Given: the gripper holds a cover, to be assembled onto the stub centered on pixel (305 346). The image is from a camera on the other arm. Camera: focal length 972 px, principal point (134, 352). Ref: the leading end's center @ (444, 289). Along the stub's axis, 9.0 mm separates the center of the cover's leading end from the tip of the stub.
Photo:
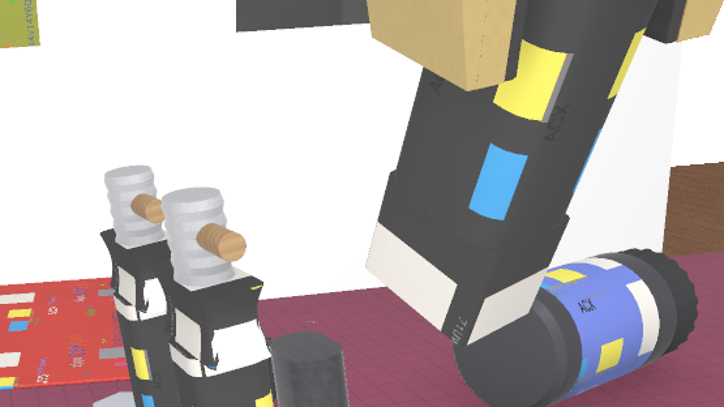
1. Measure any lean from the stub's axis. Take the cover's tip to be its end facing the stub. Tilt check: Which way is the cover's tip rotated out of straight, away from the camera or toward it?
The tip is rotated 24.7° away from the camera.
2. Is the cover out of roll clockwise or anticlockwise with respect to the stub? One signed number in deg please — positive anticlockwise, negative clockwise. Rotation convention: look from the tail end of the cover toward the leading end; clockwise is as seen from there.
+14.4
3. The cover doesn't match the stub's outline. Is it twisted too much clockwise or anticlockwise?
anticlockwise
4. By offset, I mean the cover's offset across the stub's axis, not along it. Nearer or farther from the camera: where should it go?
farther
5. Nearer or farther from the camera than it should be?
nearer
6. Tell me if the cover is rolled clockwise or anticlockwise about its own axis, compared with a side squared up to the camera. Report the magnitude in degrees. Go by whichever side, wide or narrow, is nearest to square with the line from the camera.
Clockwise, 32.7 degrees
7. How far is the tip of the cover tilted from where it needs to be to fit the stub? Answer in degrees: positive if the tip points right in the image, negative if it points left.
-15.7°
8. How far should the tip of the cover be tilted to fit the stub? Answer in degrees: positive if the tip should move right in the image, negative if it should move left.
+15.7°
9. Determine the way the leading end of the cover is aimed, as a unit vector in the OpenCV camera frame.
[-0.03, 0.69, 0.72]
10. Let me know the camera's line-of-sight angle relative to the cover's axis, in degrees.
50.7 degrees
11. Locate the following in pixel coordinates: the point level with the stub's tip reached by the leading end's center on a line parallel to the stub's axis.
(450, 355)
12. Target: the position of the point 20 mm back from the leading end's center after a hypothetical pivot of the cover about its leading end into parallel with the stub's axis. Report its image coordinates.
(432, 131)
